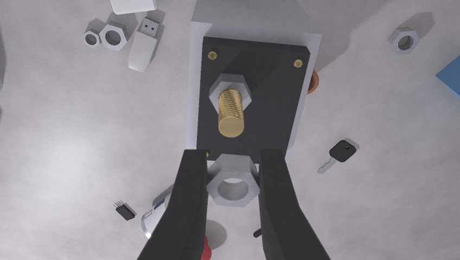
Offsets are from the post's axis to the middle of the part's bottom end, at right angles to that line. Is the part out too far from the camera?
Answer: Yes
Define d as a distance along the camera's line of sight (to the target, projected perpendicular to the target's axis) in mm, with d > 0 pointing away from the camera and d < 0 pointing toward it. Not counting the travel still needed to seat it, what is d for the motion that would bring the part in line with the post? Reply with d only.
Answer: -9
